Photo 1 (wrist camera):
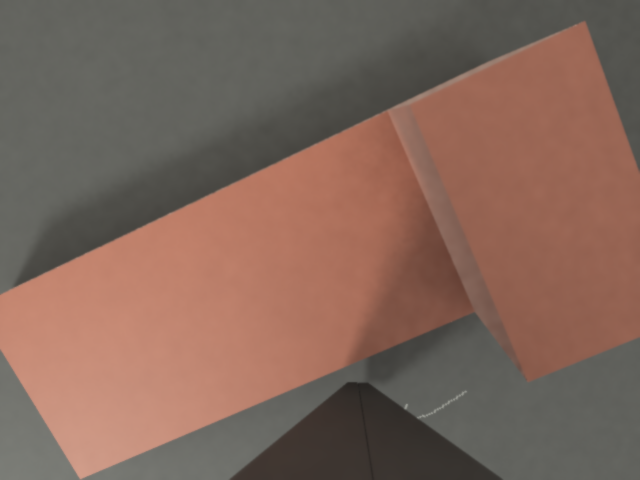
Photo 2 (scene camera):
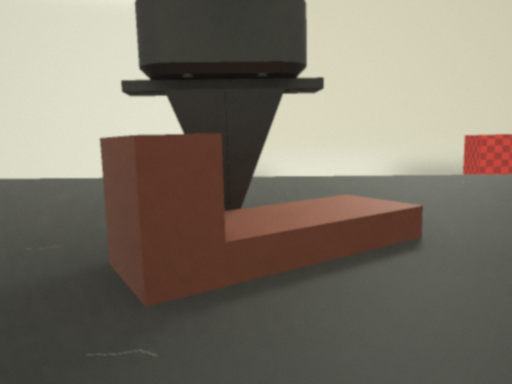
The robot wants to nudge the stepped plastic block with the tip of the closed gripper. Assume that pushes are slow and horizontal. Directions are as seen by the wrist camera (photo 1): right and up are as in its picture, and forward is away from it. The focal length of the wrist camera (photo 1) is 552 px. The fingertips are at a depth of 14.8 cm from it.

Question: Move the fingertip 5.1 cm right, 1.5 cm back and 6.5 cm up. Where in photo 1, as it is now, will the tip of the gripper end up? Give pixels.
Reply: (569, 149)

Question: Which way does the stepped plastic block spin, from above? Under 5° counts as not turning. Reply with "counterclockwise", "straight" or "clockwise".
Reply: counterclockwise

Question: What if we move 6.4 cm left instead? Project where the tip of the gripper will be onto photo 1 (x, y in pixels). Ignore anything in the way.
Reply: (118, 398)

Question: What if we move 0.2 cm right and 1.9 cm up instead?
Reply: (364, 327)

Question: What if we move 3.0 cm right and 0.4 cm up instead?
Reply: (467, 384)

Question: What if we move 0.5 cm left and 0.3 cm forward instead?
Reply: (338, 395)
